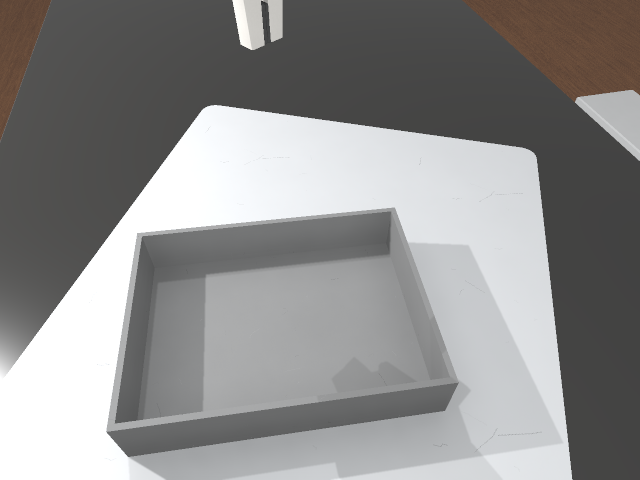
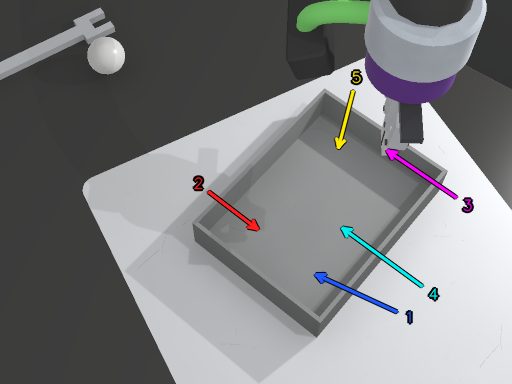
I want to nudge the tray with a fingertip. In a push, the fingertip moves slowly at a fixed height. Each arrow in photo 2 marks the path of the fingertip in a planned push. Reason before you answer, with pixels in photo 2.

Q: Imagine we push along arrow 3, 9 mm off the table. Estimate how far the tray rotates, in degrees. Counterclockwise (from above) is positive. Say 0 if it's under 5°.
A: Center of mass: (320, 209)
Path: (455, 197) to (387, 151)
Looking along the push, its line passes 100 mm right of the center of mass.
Pushing on the right turns it counterclockwise.
Answer: 24
